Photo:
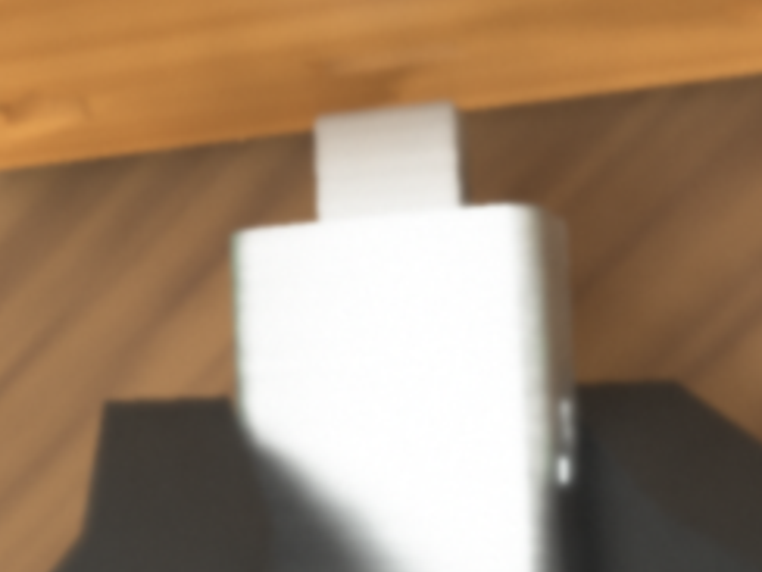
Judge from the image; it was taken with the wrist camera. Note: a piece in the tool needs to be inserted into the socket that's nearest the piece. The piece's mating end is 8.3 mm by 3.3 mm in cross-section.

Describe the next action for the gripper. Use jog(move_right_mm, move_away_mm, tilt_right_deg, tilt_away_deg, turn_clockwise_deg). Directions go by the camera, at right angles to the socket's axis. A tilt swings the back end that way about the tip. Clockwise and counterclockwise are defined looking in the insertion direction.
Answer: jog(-0.2, 0.0, 1, 0, 0)

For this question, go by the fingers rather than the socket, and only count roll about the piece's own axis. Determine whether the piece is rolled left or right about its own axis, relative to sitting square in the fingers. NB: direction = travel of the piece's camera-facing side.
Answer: Left

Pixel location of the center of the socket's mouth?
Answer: x=385, y=59

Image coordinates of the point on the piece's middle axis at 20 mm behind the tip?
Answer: x=406, y=449

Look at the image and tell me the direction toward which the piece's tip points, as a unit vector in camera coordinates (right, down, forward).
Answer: [-0.02, -0.99, 0.12]

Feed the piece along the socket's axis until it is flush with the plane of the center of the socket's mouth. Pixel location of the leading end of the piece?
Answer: x=387, y=59

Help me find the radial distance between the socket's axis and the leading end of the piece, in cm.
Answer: 0.0 cm
